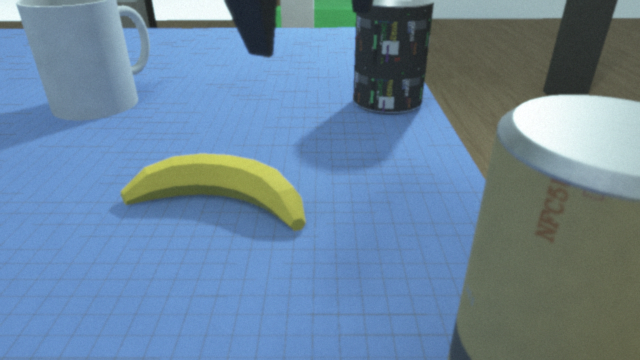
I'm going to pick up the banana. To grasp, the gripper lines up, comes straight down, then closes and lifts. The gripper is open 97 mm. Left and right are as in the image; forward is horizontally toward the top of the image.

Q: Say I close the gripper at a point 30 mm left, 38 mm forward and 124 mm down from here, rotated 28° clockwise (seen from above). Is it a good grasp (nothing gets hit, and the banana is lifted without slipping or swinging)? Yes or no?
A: Yes
